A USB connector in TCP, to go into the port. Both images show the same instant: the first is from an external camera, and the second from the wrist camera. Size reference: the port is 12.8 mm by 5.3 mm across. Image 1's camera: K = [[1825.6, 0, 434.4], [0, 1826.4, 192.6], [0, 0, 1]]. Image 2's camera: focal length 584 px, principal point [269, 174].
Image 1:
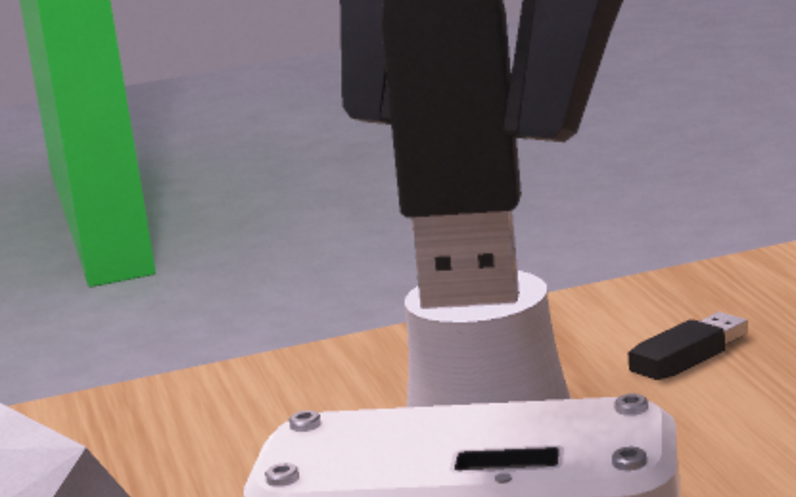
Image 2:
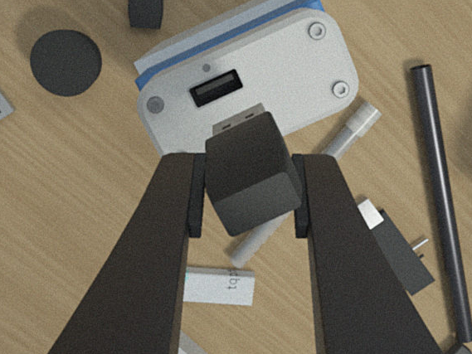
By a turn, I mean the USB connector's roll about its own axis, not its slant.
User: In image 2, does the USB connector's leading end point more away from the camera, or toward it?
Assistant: Away
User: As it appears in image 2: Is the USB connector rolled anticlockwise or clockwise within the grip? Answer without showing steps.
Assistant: Anticlockwise
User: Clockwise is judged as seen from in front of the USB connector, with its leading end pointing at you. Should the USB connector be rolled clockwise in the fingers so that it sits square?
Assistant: No
